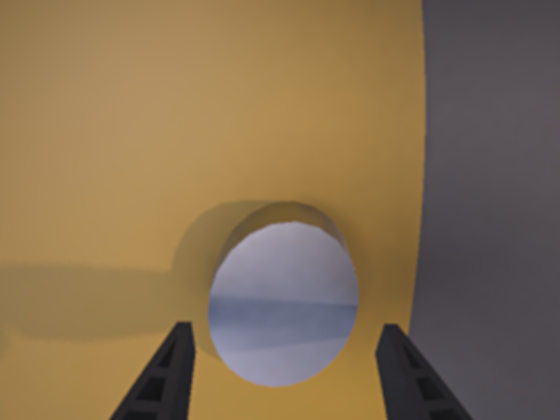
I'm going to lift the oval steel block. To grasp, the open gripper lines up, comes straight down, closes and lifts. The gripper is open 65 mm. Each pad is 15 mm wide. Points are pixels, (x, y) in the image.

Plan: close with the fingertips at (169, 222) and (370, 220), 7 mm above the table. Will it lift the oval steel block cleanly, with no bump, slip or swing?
No.
